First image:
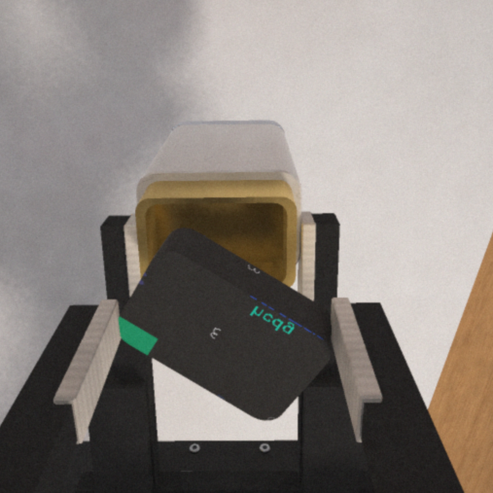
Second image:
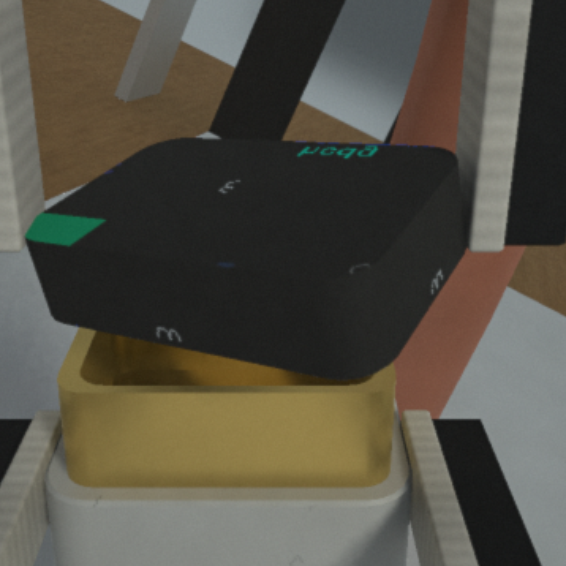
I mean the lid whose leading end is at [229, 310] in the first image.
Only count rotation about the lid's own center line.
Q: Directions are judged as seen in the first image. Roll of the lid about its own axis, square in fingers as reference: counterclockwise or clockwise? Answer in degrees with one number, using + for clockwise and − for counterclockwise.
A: +30

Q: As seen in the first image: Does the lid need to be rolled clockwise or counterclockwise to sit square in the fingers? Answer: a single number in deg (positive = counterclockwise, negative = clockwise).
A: +30

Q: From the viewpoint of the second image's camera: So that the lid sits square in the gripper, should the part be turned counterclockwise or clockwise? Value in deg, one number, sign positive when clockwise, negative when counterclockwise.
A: -30

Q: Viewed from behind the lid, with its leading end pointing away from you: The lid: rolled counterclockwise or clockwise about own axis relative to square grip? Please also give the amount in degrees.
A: Clockwise, 30°
